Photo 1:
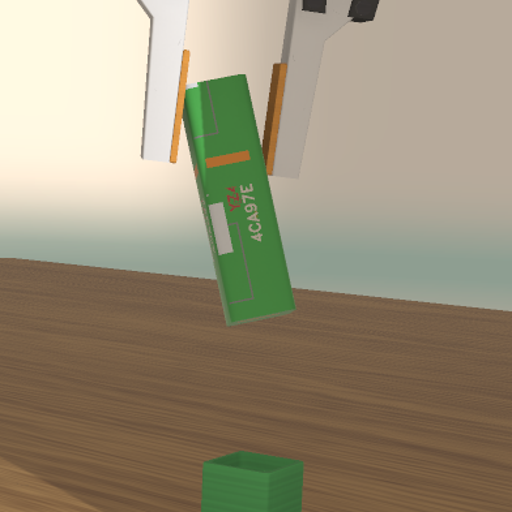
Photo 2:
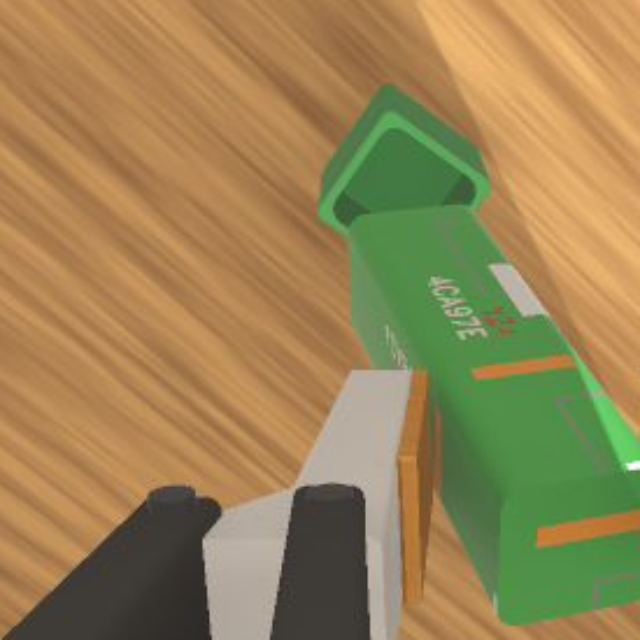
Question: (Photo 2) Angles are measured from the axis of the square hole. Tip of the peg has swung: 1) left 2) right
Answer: 1
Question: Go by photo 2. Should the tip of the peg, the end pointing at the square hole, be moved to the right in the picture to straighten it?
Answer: Yes
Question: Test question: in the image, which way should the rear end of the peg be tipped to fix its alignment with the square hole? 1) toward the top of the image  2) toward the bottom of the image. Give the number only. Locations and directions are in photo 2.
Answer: 1
